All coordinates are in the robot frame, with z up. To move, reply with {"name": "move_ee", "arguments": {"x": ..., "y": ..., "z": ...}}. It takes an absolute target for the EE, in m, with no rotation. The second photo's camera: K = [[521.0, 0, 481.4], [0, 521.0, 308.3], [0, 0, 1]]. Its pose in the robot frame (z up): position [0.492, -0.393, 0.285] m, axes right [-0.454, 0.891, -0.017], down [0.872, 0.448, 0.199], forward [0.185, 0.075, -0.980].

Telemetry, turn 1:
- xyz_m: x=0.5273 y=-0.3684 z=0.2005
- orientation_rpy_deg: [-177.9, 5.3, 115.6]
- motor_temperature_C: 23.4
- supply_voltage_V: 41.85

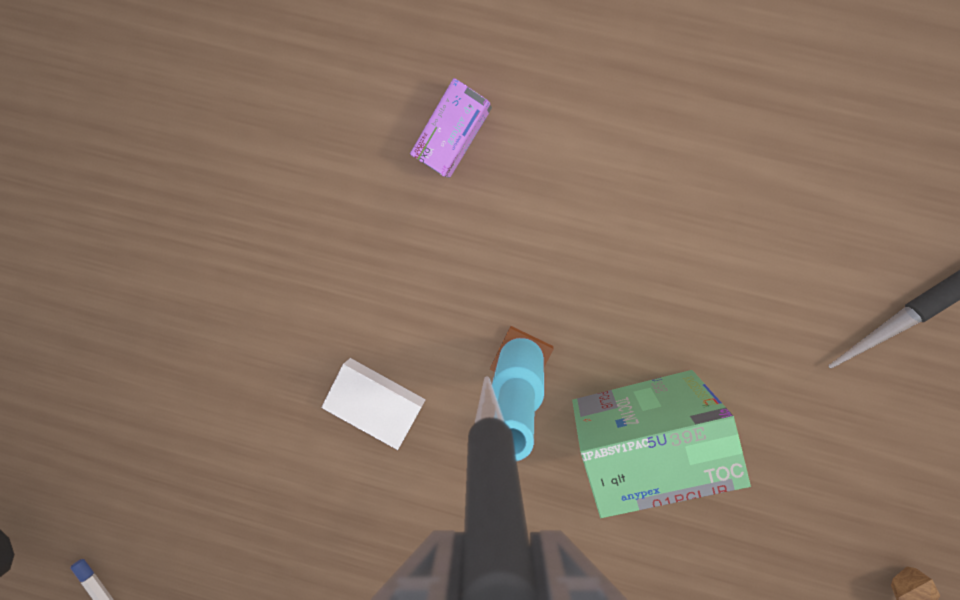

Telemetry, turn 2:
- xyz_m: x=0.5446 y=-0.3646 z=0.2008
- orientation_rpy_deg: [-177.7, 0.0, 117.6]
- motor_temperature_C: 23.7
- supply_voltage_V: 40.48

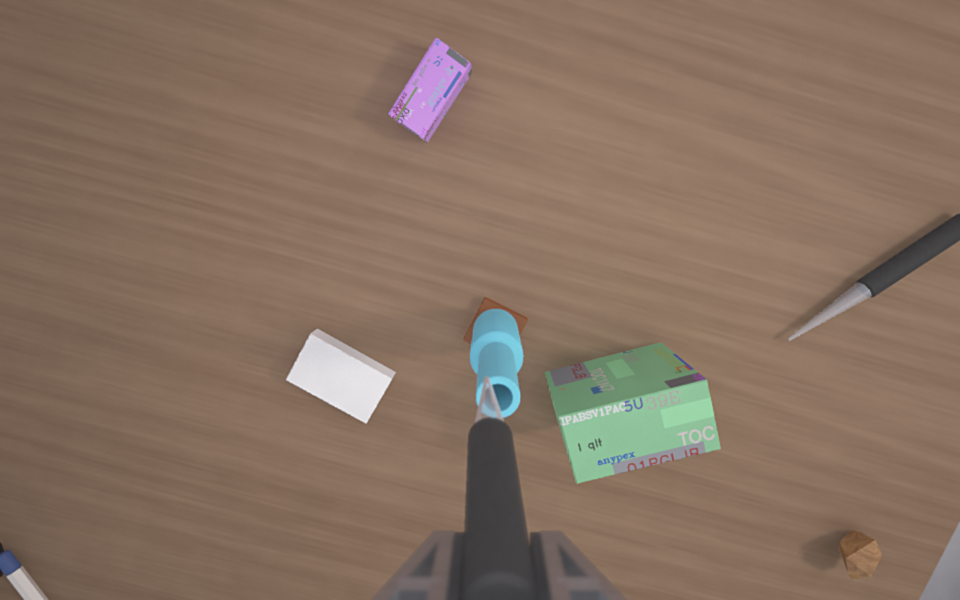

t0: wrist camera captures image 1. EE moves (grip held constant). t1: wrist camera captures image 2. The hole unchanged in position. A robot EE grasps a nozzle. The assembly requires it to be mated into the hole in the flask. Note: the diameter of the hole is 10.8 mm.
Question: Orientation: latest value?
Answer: [-177.7, 0.0, 117.6]
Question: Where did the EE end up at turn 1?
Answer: x=0.5273 y=-0.3684 z=0.2005
